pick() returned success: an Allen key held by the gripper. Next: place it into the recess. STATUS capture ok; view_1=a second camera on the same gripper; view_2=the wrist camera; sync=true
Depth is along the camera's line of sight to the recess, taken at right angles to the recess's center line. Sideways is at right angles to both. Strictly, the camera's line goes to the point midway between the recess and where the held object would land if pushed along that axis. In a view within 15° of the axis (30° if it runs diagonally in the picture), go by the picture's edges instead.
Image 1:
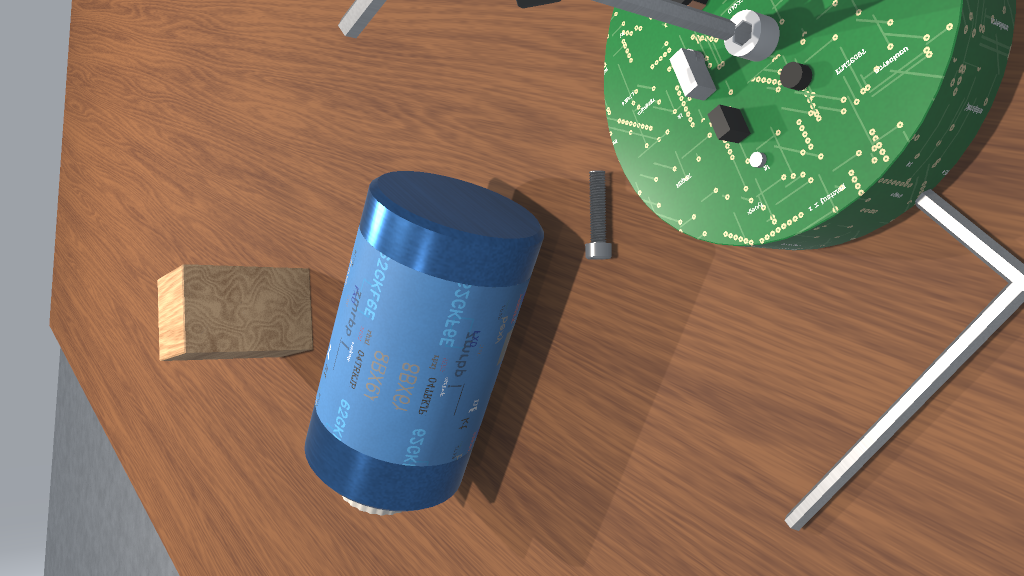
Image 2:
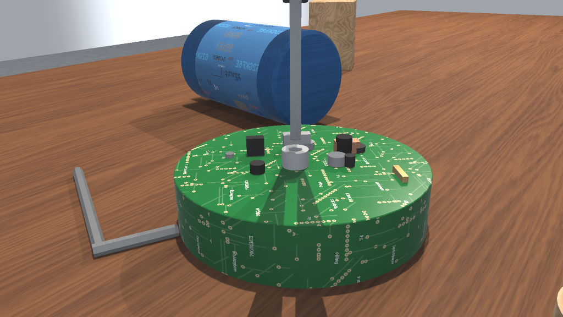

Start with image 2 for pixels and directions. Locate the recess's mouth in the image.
(295, 149)
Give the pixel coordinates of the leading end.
(295, 138)
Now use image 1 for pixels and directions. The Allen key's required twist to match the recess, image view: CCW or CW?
CCW
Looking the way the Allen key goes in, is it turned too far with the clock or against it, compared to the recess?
With it
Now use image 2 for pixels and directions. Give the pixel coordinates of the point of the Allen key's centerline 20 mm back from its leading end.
(295, 83)
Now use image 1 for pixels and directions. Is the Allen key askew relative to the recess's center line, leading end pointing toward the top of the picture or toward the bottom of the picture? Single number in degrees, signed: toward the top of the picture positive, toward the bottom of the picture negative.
0
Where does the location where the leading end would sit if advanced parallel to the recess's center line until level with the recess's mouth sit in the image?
(739, 33)
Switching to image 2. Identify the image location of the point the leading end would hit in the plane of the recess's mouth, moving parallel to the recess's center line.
(295, 148)
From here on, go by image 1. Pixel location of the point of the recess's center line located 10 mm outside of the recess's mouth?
(711, 23)
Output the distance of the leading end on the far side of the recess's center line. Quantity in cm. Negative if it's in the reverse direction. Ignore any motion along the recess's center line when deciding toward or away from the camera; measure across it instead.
0.1
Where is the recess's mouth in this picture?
(742, 33)
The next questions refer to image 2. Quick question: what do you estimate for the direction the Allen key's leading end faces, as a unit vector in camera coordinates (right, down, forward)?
[0.01, 0.93, 0.37]
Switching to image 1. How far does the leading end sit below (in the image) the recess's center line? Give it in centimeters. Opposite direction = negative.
0.0
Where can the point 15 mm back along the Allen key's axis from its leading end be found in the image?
(680, 15)
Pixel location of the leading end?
(728, 30)
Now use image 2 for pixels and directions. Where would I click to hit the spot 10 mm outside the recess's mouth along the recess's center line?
(295, 122)
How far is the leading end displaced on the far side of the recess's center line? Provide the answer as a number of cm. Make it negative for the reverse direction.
0.1
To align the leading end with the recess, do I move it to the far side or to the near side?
near side
